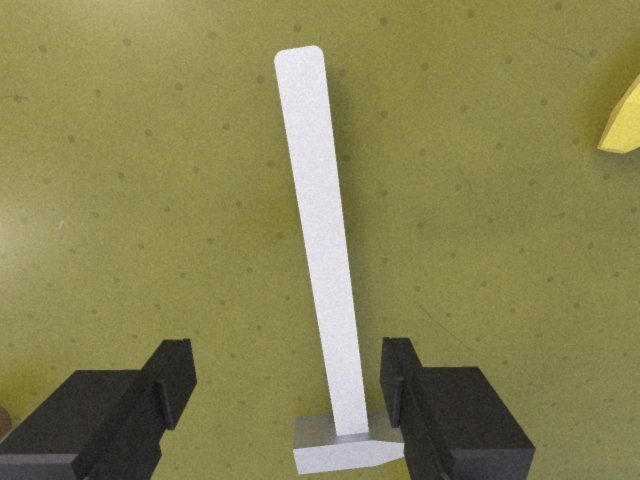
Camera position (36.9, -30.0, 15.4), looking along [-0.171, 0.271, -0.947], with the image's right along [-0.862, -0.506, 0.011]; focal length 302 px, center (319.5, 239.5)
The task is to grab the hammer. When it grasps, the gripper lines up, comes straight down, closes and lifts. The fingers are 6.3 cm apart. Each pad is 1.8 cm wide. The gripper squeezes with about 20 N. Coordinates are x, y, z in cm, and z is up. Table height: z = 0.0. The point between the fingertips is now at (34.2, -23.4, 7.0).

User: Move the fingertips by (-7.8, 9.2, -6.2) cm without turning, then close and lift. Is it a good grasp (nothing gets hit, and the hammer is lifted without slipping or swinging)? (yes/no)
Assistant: no
